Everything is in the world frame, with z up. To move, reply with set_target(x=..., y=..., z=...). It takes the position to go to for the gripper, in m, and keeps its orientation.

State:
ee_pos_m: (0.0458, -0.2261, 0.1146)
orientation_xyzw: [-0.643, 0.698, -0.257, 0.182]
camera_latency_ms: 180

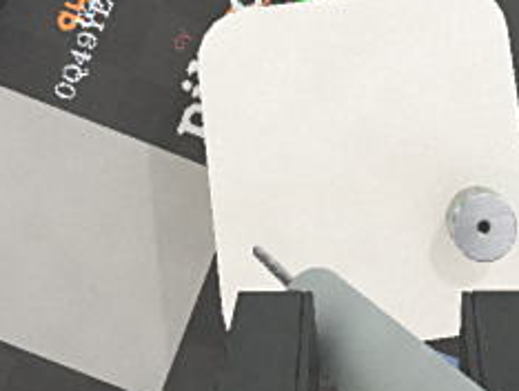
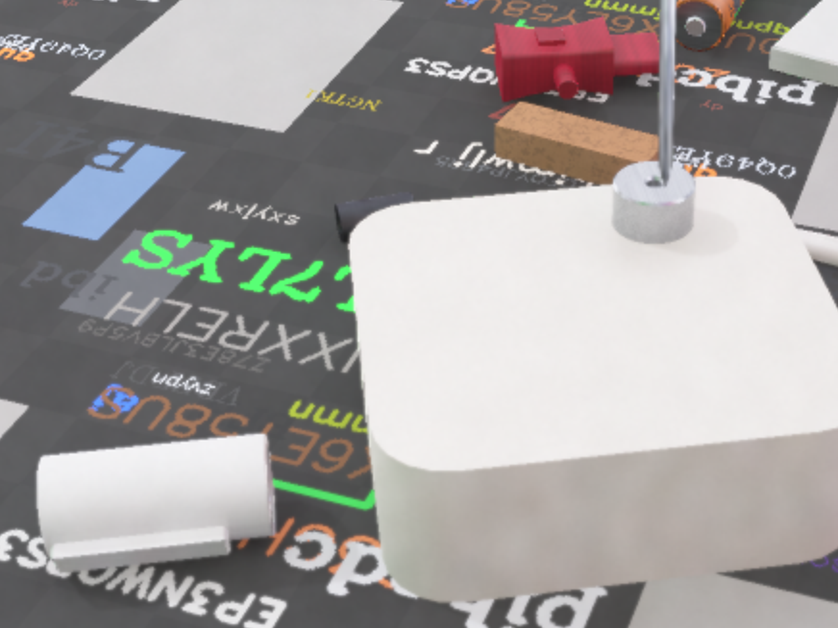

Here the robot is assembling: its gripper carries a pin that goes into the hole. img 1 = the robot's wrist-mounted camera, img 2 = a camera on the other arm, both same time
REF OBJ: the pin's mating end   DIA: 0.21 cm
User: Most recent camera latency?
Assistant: 180 ms
